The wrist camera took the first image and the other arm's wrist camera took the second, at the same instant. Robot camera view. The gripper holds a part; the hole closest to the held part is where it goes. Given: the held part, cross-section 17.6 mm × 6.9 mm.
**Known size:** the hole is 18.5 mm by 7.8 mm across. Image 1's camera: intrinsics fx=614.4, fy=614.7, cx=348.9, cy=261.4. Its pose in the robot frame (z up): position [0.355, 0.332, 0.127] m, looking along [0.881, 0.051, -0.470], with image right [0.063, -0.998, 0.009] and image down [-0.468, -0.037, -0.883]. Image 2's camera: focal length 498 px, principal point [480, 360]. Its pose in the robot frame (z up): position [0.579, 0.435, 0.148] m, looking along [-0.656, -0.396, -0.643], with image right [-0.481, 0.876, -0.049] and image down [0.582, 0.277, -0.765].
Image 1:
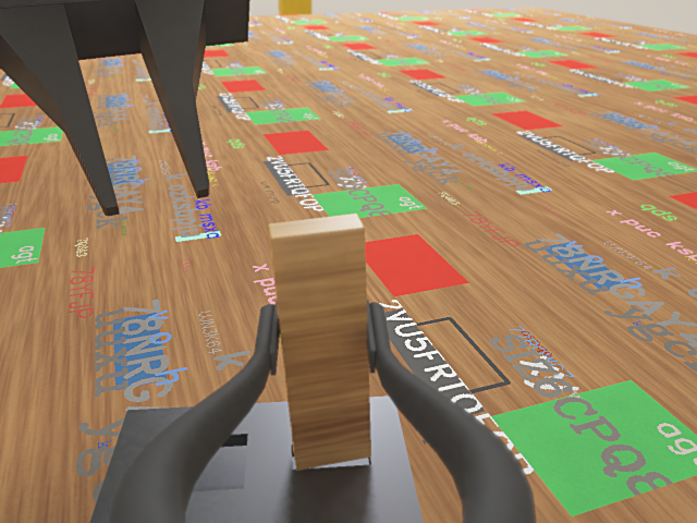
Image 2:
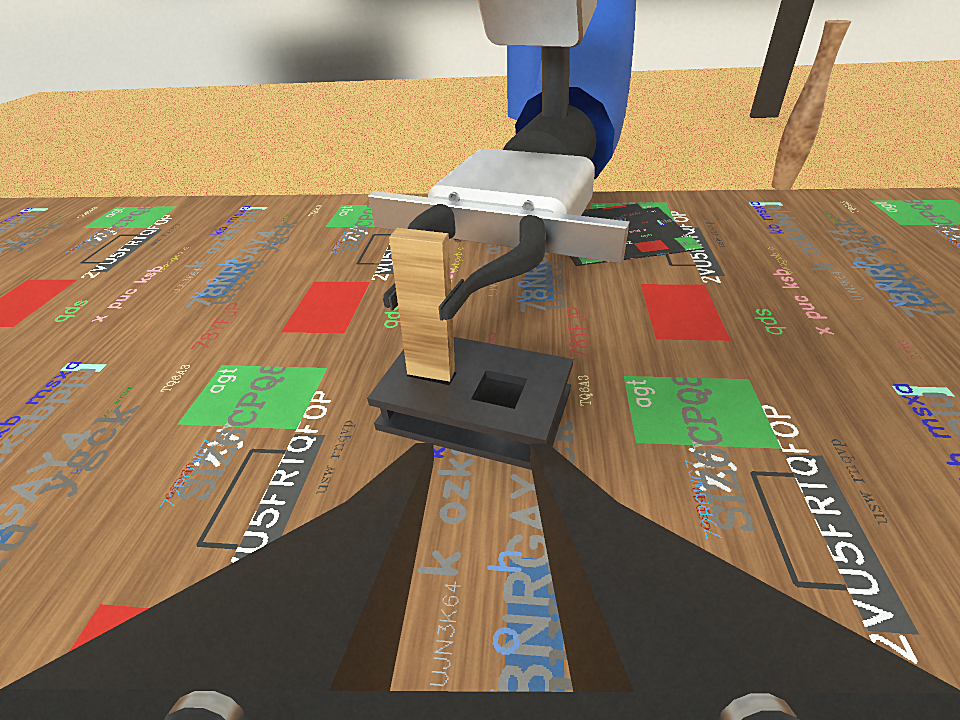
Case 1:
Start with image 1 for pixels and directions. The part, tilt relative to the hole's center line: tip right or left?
right

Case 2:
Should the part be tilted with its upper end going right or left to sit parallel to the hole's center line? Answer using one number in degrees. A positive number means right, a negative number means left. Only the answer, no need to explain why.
3

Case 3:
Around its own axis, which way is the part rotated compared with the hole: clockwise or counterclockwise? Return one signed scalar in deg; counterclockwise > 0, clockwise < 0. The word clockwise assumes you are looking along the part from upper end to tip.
6

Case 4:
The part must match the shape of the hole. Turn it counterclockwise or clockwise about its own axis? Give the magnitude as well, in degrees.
6° clockwise

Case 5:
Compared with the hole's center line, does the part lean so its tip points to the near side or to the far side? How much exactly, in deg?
0°

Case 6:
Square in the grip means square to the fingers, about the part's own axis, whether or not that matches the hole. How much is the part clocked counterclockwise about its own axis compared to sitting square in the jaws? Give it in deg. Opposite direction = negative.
9
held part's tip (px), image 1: [331, 453]
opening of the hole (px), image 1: [330, 454]
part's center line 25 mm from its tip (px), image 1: [325, 369]
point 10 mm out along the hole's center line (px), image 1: [330, 422]
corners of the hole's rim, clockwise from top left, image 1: [291, 444], [367, 440], [371, 464], [291, 469]
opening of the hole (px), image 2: [431, 374]
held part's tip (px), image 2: [431, 372]
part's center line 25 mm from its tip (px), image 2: [426, 321]
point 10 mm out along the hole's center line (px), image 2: [428, 354]
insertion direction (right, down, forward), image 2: [0.05, 0.76, 0.64]
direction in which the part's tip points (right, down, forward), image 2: [0.00, 0.76, 0.65]
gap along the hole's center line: 1 mm
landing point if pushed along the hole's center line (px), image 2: [431, 373]
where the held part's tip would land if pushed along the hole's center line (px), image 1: [331, 455]

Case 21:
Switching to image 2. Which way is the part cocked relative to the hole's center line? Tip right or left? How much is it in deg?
2° left

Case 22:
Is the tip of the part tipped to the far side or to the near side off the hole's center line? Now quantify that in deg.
1° to the far side
